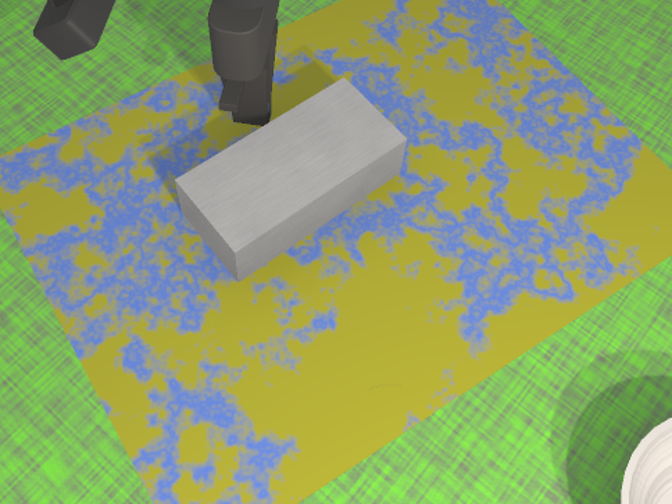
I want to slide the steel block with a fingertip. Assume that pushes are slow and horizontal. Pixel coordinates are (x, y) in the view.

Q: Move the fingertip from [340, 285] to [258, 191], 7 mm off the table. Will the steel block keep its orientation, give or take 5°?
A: No.
